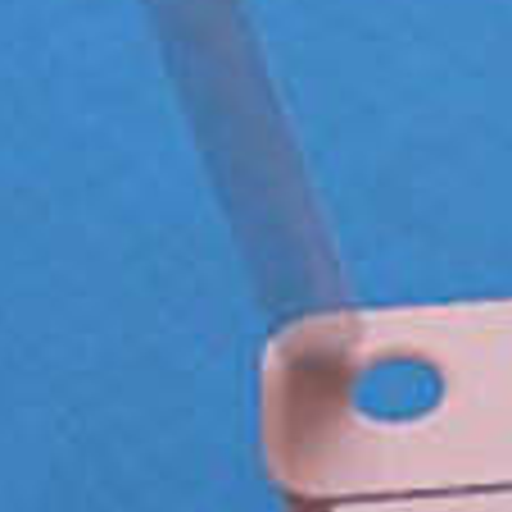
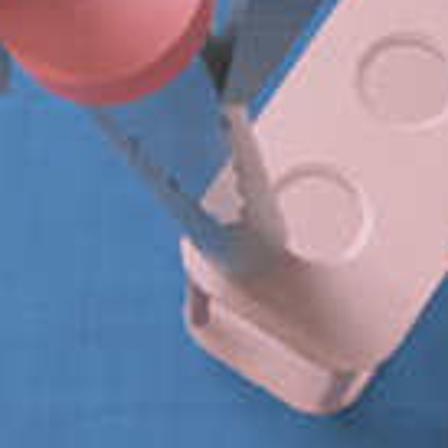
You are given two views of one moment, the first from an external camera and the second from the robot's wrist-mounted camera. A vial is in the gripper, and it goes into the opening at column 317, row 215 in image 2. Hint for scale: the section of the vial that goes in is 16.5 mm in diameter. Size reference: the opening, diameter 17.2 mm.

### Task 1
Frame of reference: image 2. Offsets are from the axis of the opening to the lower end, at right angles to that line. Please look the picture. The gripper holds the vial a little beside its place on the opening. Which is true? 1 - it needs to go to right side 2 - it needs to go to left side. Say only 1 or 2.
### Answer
1
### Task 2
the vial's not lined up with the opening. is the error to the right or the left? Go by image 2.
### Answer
to the left
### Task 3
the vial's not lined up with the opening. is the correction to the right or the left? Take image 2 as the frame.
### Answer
to the right
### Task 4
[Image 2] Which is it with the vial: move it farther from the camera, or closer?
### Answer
Move it farther from the camera, 8.9 mm.
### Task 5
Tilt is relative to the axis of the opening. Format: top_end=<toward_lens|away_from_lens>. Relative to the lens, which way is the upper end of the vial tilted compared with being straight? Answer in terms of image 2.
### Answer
top_end=toward_lens
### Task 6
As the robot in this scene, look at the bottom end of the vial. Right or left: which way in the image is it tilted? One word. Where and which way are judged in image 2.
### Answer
right
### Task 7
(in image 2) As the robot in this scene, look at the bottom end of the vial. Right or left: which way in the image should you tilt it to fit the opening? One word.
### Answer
left
